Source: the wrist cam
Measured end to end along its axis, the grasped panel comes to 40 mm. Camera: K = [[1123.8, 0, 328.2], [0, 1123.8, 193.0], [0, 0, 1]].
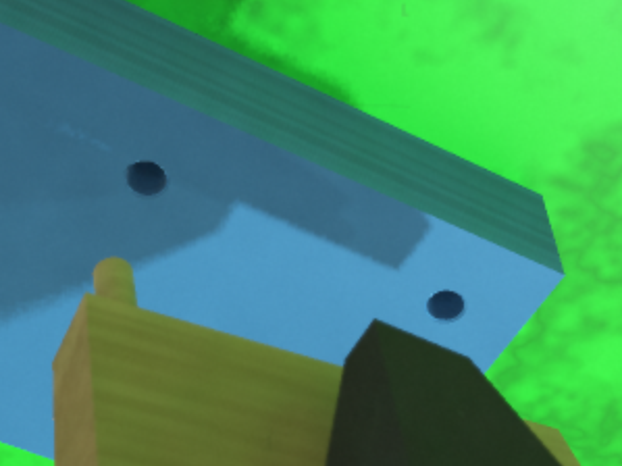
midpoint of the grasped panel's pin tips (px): (300, 327)
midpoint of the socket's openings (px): (301, 245)
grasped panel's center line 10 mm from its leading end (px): (319, 380)
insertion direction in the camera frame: [0.00, -0.55, 0.83]
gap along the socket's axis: 24.5 mm
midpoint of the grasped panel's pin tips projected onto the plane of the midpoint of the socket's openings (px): (304, 205)
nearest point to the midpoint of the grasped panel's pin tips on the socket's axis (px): (297, 370)
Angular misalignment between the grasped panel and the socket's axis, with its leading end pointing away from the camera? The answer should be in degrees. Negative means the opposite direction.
6
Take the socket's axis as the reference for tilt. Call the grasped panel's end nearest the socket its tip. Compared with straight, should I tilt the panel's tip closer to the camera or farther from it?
Closer to the camera.
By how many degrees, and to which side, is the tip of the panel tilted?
13° to the left
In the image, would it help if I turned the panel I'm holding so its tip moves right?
Yes
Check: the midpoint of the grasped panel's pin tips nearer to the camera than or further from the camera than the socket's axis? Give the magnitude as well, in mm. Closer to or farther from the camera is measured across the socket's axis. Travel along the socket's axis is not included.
nearer, 6.6 mm
